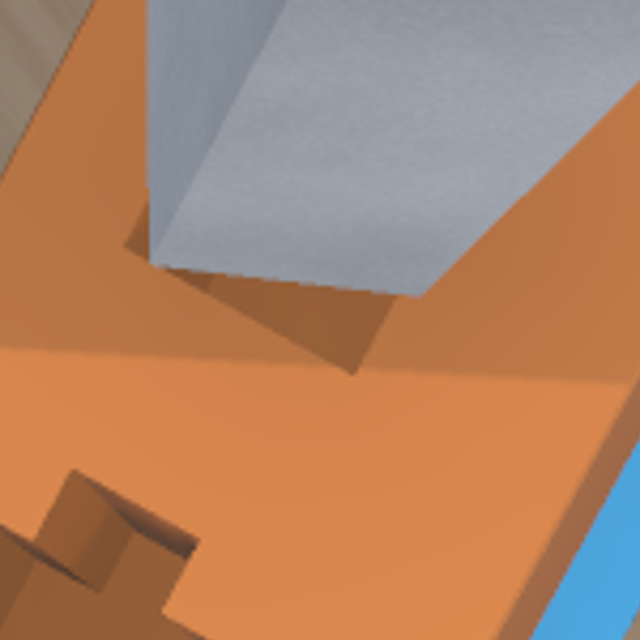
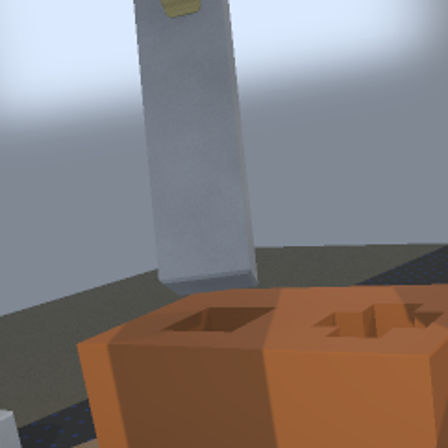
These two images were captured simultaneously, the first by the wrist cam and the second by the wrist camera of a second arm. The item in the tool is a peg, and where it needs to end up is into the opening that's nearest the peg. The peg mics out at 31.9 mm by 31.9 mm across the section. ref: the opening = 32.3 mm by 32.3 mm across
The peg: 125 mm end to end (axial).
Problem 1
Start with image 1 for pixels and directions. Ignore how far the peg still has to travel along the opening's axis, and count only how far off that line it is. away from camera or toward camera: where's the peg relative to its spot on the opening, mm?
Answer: away from camera, 1.0 mm
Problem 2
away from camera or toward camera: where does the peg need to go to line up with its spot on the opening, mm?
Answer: toward camera, 1.0 mm
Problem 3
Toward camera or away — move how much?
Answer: 1.0 mm toward the camera.
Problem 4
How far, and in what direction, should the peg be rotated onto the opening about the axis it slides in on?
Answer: 29 degrees clockwise
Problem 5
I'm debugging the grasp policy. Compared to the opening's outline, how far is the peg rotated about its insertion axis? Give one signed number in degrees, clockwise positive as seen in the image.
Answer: -29°
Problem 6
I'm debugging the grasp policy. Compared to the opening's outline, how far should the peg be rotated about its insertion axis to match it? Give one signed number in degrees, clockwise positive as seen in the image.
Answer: 29°
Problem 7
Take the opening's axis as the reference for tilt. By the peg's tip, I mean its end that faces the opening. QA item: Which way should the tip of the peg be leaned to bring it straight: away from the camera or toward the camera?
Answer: The tip should be leaned 7° toward the camera.
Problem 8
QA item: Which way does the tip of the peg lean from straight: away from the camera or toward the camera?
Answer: The tip leans 7° away from the camera.
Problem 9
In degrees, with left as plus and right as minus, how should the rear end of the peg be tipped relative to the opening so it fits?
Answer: +19°
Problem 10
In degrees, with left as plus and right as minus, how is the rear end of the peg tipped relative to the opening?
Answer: -19°
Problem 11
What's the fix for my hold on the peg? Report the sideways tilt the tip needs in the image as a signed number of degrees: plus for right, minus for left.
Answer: 19°
